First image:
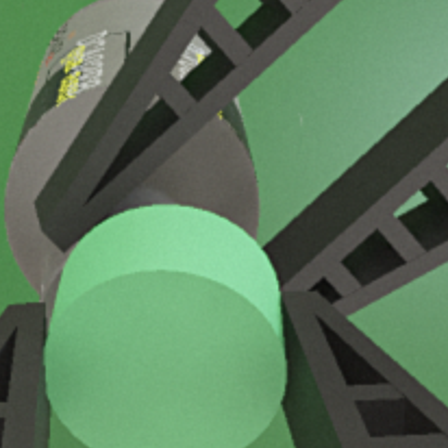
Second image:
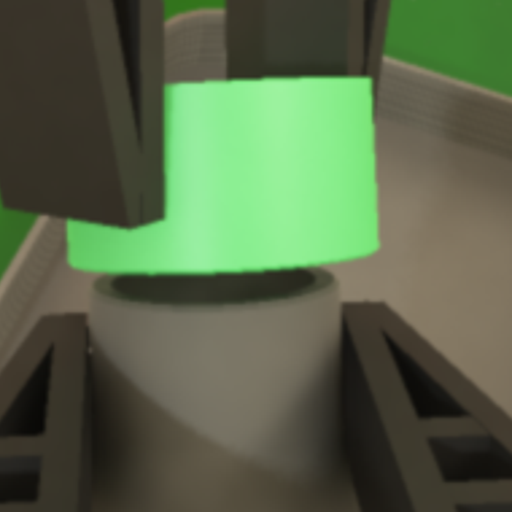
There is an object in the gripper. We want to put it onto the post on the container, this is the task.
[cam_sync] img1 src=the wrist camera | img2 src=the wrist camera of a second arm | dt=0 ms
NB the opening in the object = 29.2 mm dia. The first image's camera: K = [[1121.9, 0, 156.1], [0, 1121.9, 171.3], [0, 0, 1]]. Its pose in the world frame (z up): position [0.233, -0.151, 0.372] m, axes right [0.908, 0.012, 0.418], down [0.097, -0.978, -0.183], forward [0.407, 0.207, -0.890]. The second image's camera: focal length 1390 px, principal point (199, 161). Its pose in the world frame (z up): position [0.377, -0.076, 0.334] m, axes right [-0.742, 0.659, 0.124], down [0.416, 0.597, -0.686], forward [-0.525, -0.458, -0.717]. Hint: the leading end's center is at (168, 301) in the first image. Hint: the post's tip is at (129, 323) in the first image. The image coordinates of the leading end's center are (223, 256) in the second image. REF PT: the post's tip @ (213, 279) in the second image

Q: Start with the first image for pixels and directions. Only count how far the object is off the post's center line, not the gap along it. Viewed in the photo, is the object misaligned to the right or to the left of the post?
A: Right
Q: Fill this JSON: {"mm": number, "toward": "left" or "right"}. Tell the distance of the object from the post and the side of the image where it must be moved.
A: {"mm": 5.9, "toward": "left"}
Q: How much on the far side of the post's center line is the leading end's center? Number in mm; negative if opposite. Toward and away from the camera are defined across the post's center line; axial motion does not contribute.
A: -6.0
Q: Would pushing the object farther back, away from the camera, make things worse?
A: No
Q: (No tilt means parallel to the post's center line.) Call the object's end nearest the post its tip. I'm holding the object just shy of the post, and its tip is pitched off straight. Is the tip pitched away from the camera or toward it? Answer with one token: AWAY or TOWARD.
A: TOWARD
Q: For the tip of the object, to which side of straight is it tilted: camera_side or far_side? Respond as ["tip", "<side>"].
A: ["tip", "camera_side"]
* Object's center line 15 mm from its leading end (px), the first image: (164, 362)
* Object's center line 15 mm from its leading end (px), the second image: (216, 113)
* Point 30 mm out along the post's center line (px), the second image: (205, 8)
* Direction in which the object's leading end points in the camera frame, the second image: [0.05, 1.00, 0.03]
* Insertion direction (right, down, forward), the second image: [0.03, 0.99, 0.11]
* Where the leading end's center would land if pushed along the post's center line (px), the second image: (224, 294)
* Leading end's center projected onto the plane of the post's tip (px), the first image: (168, 288)
